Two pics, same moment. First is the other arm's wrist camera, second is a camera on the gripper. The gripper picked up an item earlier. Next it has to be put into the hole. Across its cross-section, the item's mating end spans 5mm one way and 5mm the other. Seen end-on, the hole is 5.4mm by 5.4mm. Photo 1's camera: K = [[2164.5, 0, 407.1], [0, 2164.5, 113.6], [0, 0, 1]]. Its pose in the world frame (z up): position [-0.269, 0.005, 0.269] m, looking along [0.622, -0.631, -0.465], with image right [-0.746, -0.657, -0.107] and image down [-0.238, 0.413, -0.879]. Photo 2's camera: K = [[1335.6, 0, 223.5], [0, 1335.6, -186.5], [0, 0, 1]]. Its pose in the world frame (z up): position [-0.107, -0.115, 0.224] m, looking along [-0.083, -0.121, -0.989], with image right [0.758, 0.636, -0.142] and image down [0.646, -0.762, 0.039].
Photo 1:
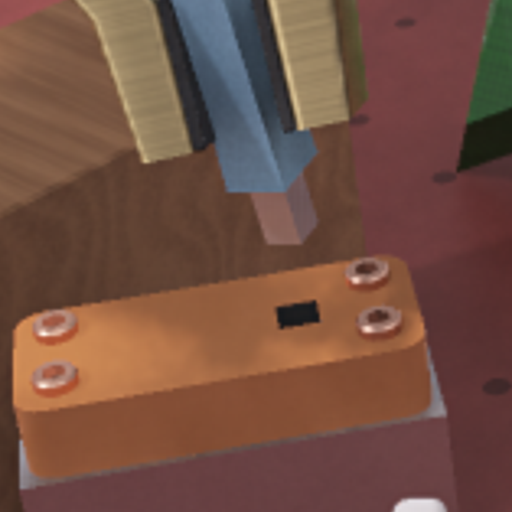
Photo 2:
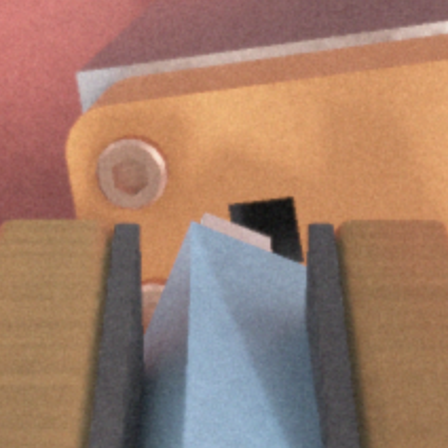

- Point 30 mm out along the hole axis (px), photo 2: (209, 412)
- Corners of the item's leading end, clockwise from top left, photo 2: (204, 210), (269, 236), (243, 300), (178, 274)
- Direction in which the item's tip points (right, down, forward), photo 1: [0.25, 0.86, 0.44]
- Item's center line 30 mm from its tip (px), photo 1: (224, 21)

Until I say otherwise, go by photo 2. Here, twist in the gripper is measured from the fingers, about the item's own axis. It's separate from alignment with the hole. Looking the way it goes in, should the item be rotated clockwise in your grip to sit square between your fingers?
No
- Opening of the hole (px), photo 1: (297, 314)
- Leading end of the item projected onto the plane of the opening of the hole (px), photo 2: (248, 192)
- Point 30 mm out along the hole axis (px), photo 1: (265, 109)
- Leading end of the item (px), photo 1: (292, 234)
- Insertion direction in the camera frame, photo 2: [0.14, -0.04, 0.99]
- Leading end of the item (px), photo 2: (224, 255)
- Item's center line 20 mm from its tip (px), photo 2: (224, 393)

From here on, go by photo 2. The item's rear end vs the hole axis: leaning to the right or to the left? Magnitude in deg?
Right, 8°

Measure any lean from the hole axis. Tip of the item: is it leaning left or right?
Left.
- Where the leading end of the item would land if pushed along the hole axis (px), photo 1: (307, 327)

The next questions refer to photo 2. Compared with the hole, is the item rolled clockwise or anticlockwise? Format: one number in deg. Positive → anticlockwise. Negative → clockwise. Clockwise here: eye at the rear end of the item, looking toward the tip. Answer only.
-32

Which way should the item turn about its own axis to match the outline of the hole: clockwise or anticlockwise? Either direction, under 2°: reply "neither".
Anticlockwise
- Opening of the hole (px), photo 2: (265, 233)
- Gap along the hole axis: 1.40 cm

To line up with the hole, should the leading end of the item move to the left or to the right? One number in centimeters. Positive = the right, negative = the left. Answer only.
0.24

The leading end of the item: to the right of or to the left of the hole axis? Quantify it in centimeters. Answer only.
Left, 0.24 cm

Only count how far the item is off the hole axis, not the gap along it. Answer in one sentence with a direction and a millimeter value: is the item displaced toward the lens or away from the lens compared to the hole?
It is displaced 2.6 mm toward the lens.

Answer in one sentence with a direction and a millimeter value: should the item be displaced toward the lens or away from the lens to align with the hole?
It should be displaced 2.6 mm away from the lens.
